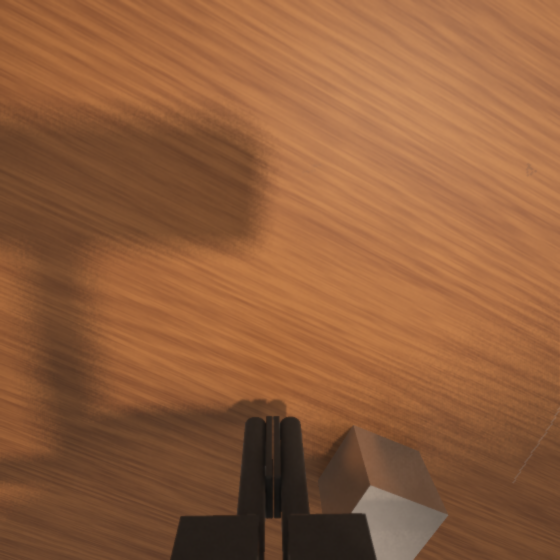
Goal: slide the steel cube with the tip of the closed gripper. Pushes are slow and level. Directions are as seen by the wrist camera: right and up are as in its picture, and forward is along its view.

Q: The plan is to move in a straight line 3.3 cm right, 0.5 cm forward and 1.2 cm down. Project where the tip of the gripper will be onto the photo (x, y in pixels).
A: (379, 468)

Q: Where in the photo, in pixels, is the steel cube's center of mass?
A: (376, 495)

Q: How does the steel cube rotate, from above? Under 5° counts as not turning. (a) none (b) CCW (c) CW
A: c
